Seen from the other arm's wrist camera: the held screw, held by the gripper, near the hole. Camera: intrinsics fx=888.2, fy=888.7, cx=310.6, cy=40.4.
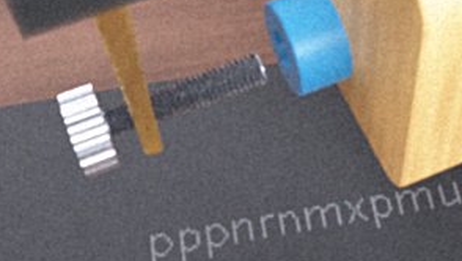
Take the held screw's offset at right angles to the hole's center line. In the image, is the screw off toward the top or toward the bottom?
Bottom
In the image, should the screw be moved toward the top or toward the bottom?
Top
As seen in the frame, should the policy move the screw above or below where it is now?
Above
